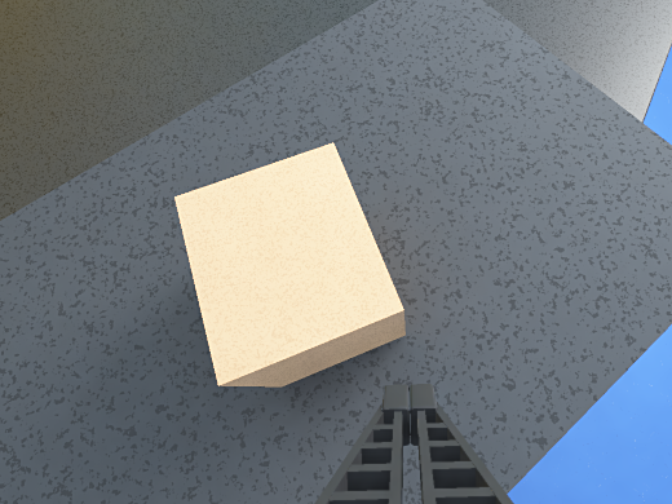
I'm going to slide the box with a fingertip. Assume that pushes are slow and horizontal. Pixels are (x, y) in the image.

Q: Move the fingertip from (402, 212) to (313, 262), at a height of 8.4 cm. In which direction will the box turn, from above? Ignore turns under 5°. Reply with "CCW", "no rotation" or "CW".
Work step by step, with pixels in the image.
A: In the image, it goes mostly left.
The center of mass is at (305, 275). Projected to the push's height, it's at (285, 253).
The push's line passes below the center of mass.
Pushing left, below the center of mass, turns it clockwise.
Answer: CW
